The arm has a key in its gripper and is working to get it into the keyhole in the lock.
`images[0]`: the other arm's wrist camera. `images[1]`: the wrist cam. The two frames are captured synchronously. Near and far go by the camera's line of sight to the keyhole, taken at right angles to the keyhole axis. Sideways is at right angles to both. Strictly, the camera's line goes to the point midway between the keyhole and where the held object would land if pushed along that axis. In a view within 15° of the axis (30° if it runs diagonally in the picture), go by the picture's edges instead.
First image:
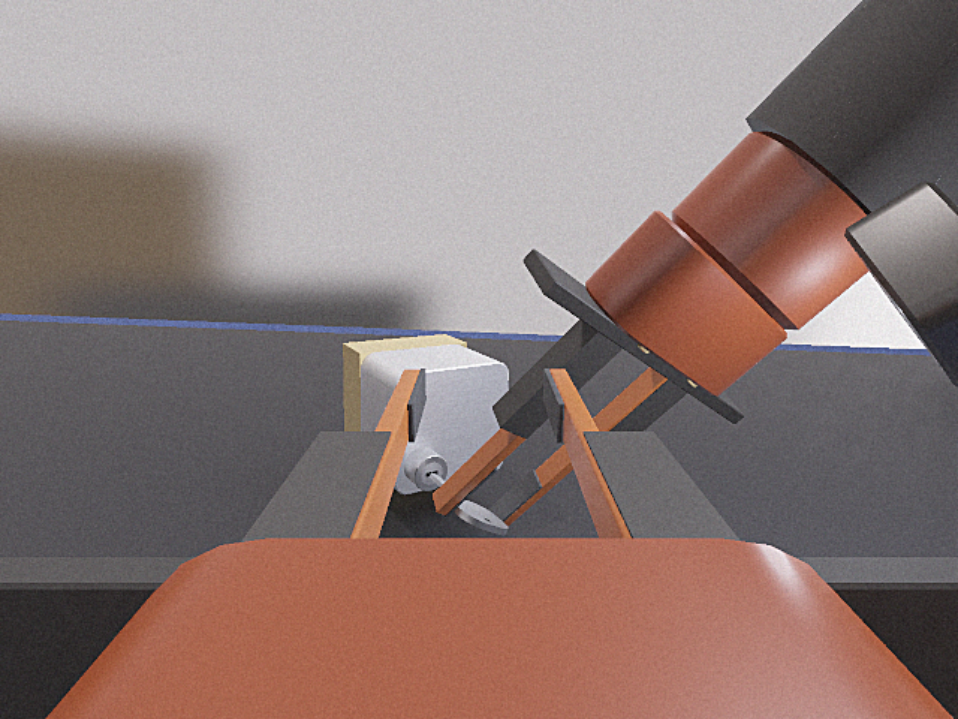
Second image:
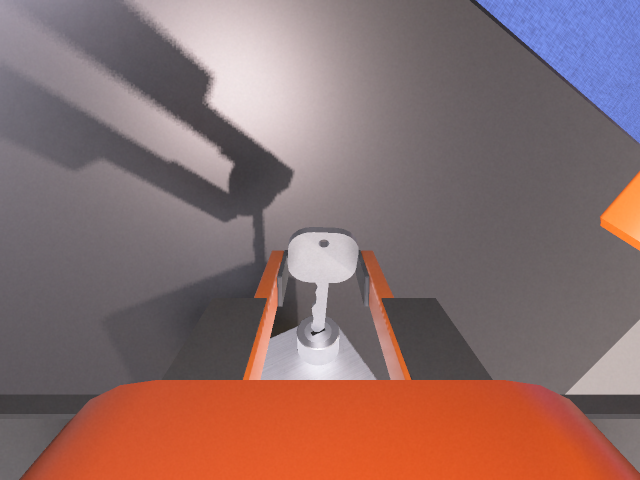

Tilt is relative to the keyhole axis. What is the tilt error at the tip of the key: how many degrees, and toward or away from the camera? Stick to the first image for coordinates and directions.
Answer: 3° away from the camera
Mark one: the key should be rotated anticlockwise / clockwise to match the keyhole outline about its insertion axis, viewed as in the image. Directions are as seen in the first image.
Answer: anticlockwise
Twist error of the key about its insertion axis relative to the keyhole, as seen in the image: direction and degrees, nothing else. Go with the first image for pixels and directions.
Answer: clockwise 29°
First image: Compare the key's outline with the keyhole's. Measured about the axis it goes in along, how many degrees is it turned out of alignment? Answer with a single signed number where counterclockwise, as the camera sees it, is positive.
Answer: -29 degrees
